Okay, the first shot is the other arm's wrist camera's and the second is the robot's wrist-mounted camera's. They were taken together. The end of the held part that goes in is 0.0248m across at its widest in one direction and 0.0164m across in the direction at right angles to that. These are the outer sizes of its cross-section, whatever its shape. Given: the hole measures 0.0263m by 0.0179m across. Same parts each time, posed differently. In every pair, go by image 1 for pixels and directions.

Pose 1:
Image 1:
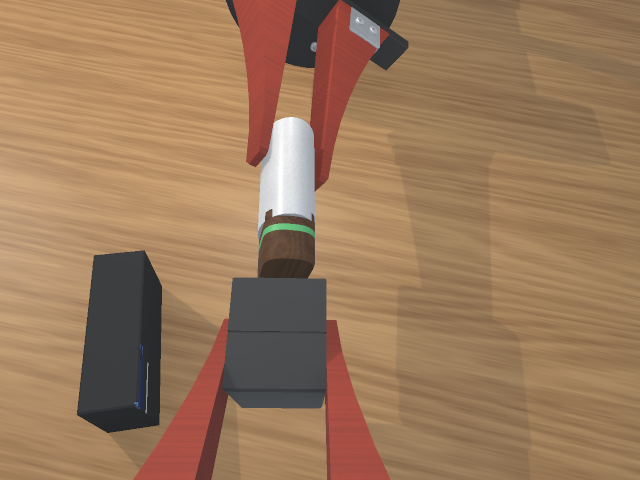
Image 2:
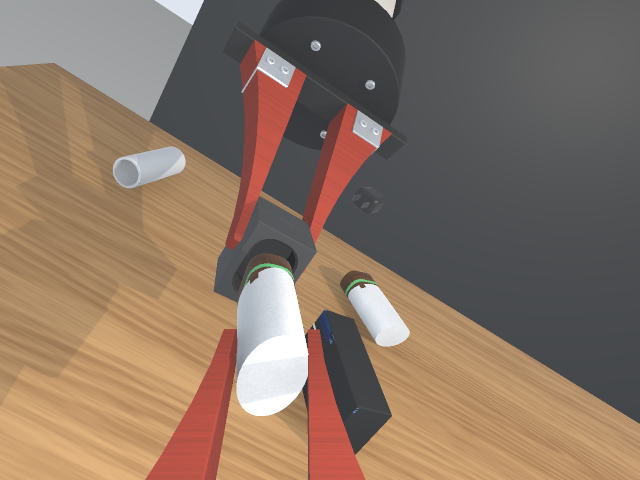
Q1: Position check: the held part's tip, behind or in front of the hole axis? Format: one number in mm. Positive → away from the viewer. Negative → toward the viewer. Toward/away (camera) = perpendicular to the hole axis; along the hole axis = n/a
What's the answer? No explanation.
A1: 0.1
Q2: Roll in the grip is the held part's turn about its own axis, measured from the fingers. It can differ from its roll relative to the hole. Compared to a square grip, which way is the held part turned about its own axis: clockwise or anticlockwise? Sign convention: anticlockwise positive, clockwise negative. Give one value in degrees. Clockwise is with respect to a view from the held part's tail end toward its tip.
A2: -20
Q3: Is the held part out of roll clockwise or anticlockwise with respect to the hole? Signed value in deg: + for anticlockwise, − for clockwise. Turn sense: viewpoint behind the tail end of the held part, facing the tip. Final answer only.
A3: 12
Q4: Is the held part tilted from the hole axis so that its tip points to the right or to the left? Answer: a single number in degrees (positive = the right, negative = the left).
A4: 1
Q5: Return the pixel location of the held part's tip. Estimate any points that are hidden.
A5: (285, 273)
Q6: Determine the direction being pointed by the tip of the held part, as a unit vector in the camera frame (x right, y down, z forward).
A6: [0.01, 0.90, -0.44]

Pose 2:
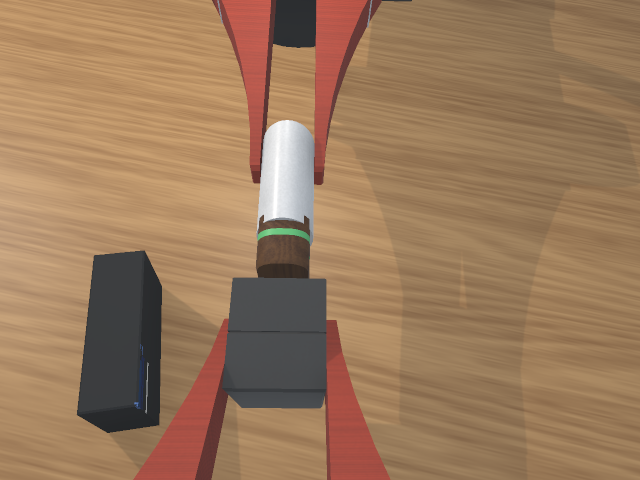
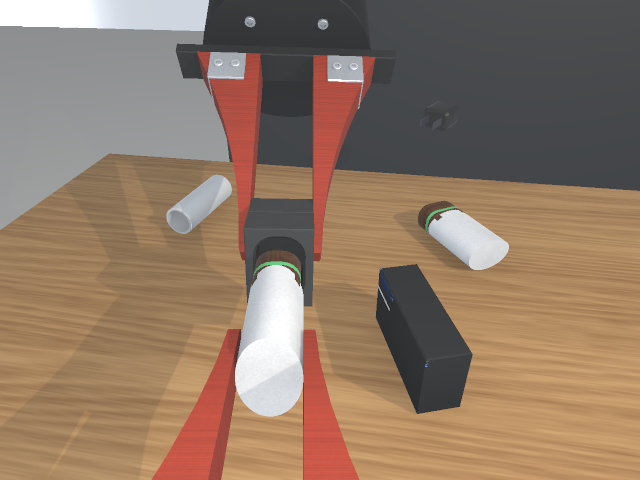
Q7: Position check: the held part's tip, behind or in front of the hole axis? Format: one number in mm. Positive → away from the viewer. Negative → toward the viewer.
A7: 0.0
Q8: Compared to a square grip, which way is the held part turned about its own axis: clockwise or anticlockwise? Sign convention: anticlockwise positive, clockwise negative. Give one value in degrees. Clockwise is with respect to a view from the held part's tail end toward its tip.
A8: 0
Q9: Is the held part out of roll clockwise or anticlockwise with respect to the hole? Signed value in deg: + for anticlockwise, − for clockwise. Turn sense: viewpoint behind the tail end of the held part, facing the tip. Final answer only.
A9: 0
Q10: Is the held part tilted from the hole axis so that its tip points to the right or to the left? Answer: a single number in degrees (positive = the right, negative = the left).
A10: 0
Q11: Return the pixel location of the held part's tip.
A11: (283, 278)
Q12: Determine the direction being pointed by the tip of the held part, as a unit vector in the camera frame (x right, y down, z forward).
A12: [-0.01, 0.90, -0.44]

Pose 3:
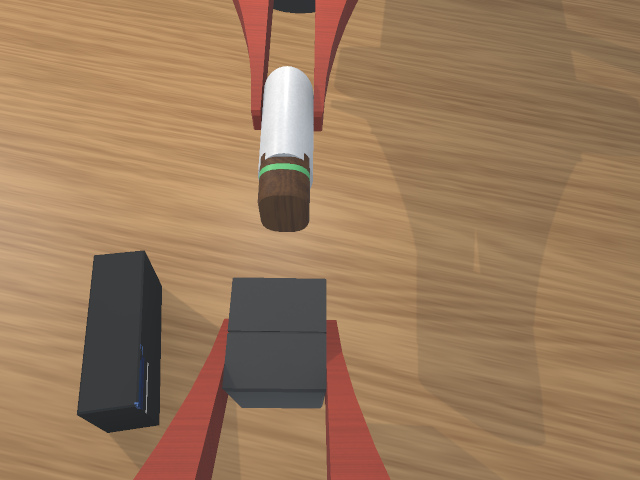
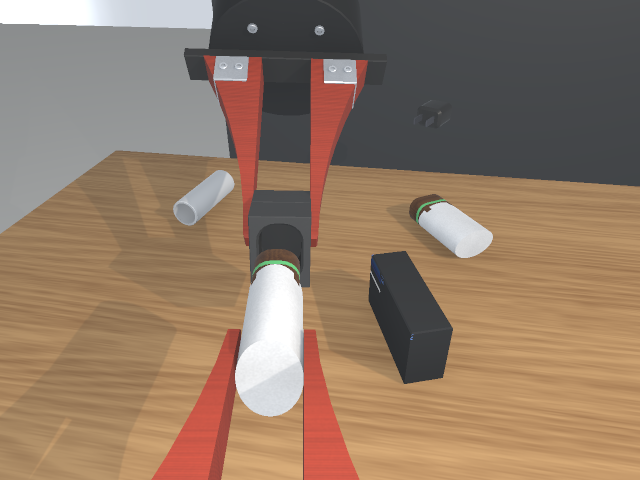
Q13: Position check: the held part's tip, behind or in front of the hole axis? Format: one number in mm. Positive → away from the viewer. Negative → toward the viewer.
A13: -4.9
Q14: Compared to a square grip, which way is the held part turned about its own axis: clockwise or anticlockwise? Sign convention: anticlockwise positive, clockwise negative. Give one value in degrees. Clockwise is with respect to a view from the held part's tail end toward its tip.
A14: 0
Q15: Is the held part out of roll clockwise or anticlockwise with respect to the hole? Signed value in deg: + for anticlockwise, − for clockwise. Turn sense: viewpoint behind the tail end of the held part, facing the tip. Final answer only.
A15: 0
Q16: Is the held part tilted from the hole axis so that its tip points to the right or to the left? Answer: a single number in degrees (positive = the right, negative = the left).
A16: 0
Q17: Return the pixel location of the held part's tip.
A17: (284, 214)
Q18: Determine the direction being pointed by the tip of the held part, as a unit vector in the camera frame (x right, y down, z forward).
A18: [0.00, 0.89, -0.46]

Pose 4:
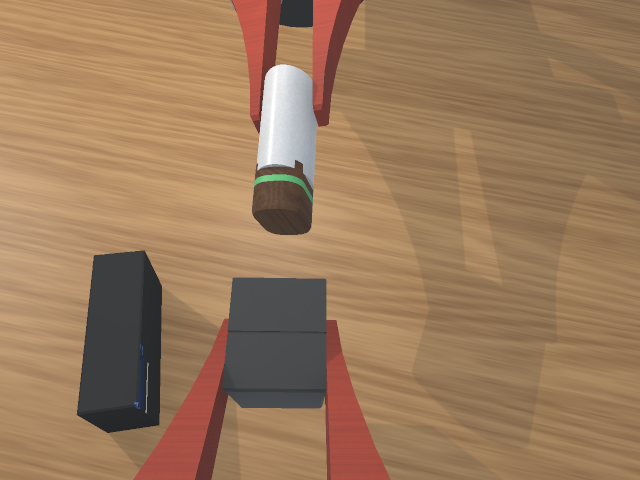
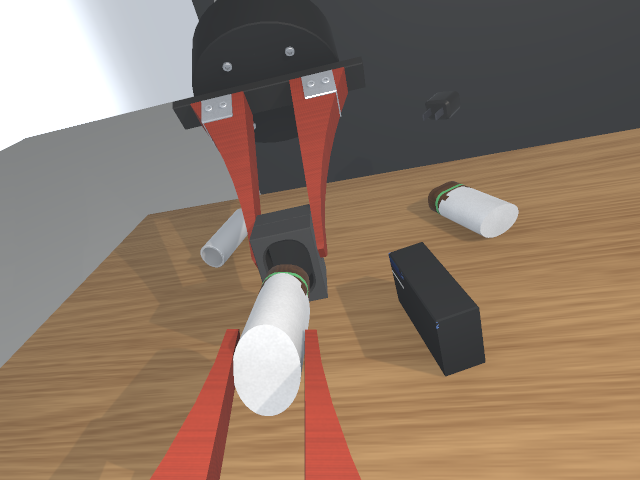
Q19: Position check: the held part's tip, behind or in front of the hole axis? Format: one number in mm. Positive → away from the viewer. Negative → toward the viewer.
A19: -2.4
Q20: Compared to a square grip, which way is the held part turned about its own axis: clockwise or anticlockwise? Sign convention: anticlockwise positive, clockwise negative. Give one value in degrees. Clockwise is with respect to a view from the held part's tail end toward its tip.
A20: 0
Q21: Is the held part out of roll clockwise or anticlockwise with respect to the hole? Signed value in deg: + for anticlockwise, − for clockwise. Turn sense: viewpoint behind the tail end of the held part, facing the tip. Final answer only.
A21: -14
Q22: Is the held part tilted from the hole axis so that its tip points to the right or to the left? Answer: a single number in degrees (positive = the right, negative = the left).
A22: -1
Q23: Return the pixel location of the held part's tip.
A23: (282, 222)
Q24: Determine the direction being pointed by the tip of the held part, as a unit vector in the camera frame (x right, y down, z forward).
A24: [-0.04, 0.94, -0.33]

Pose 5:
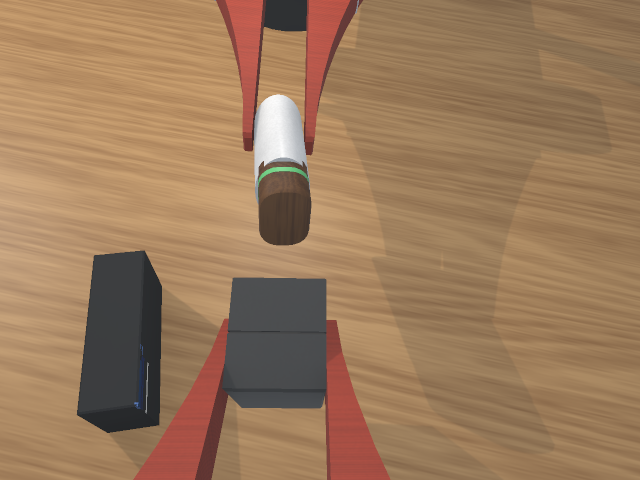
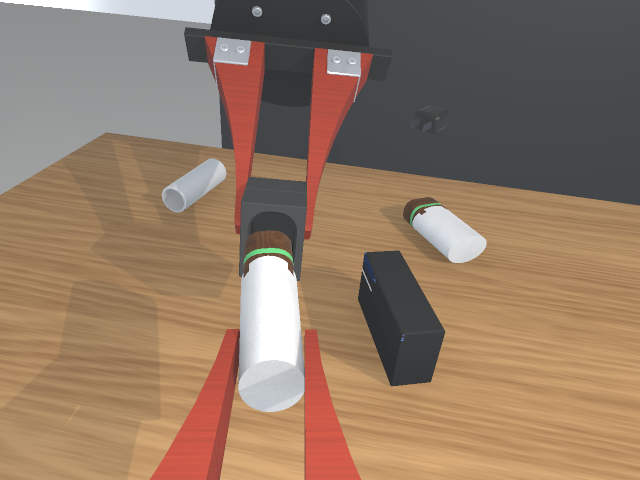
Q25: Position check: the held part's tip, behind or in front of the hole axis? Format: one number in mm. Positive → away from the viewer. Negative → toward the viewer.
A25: -7.4
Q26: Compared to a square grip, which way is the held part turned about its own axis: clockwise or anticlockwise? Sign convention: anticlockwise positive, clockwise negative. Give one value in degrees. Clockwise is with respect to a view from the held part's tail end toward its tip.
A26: -1
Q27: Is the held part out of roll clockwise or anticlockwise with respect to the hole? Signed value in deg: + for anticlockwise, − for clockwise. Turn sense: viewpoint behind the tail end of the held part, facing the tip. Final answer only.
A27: 4
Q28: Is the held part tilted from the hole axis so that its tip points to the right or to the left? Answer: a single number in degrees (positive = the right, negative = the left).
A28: 5
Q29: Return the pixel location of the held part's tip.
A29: (285, 220)
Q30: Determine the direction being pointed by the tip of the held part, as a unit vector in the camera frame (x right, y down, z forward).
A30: [0.10, 0.73, -0.67]

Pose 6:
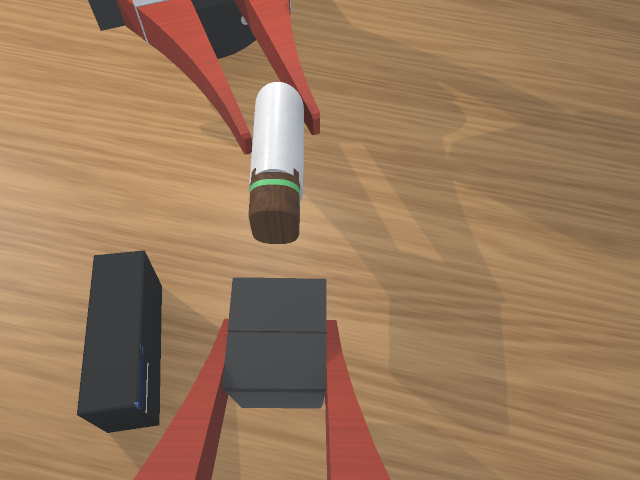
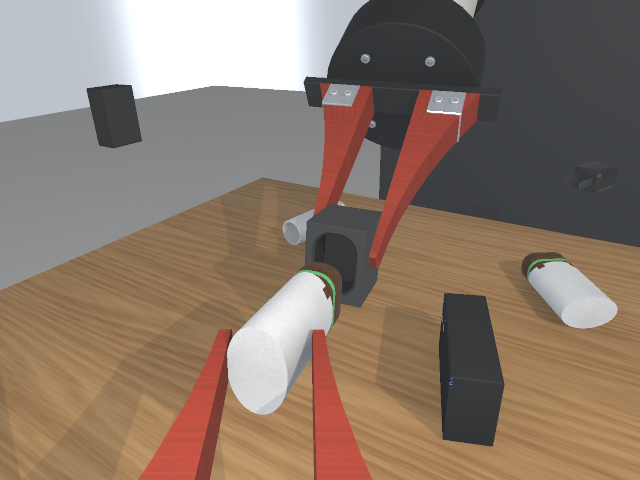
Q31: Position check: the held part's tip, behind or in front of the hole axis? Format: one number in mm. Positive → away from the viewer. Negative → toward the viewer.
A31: 0.8
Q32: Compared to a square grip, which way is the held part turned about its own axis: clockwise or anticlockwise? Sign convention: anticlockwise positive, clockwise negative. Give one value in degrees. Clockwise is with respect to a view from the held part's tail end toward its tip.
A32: -1
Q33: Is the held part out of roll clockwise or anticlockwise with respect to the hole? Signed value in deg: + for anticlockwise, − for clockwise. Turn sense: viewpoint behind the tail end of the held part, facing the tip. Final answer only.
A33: 0
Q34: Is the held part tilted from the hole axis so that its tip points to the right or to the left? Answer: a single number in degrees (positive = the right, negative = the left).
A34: 1
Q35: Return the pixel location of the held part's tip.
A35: (274, 228)
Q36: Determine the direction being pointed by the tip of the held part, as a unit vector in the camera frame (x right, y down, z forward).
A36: [0.01, 0.89, -0.45]
